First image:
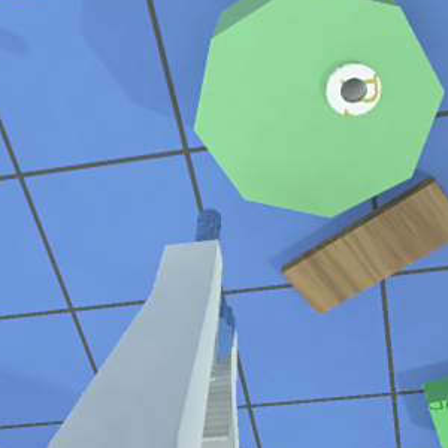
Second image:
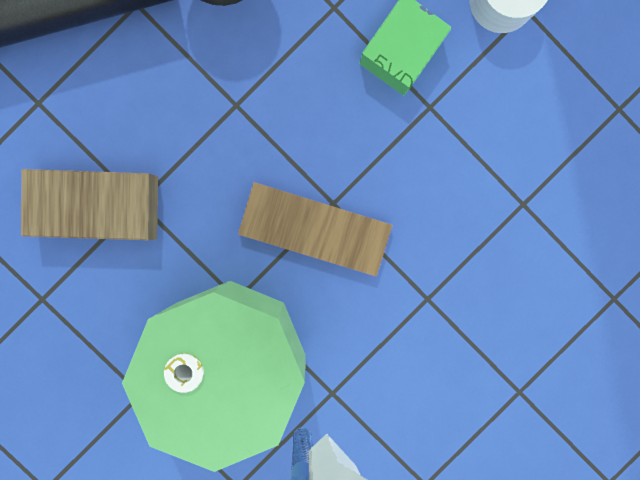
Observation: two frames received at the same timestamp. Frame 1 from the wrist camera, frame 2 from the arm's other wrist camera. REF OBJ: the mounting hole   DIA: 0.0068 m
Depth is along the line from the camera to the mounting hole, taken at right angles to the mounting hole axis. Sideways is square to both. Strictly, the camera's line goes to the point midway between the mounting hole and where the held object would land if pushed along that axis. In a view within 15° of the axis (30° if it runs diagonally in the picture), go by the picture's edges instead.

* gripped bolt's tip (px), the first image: (209, 217)
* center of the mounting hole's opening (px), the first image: (353, 90)
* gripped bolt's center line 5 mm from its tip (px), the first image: (208, 229)
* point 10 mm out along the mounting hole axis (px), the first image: (358, 105)
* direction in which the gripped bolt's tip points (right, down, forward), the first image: [0.02, -0.51, 0.86]
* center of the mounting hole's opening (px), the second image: (183, 373)
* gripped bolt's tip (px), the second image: (302, 436)
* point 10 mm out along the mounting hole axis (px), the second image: (173, 384)
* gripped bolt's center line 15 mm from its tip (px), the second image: (302, 460)
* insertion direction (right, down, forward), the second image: [-0.02, -0.03, 1.00]
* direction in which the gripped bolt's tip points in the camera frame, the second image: [-0.04, 0.03, 1.00]
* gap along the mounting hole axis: 18.1 mm
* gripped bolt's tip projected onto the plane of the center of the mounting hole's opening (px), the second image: (303, 410)
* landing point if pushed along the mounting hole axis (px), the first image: (216, 183)
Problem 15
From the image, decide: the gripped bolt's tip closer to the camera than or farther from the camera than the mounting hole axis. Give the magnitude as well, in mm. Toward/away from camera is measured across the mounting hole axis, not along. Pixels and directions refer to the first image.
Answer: 26.0 mm farther
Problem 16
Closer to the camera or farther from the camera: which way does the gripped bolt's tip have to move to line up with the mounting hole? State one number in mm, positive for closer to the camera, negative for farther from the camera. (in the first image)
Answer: 26.0
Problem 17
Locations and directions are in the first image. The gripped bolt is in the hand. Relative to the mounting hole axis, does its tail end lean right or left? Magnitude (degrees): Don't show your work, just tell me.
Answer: 2 degrees right
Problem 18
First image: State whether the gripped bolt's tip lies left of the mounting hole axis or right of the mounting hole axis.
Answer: left
